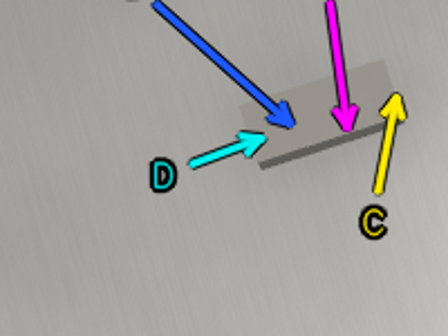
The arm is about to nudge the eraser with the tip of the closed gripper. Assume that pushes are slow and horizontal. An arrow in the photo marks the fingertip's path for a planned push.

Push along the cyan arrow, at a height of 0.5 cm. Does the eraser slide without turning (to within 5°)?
Yes
